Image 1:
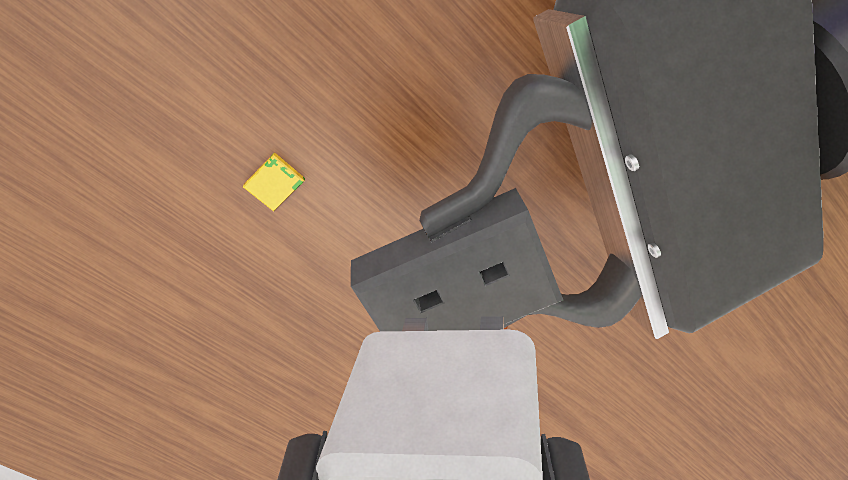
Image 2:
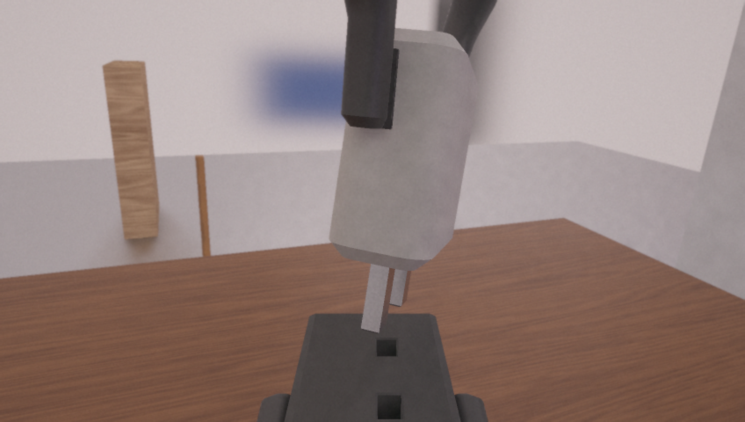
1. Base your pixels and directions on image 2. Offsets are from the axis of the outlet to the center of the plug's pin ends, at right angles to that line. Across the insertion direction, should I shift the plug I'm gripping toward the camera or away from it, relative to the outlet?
I should shift it toward the camera.

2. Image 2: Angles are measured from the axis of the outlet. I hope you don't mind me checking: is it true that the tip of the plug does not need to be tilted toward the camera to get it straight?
Yes

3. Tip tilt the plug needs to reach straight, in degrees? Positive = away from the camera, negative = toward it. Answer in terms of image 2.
+12°

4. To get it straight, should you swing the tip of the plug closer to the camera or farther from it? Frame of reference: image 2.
farther

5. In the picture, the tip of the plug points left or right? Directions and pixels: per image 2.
left

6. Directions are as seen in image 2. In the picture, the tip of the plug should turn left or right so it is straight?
right

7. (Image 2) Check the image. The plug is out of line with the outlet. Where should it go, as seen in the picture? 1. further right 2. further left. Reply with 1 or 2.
1

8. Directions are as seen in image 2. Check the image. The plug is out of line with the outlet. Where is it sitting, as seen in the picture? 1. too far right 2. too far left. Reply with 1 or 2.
2
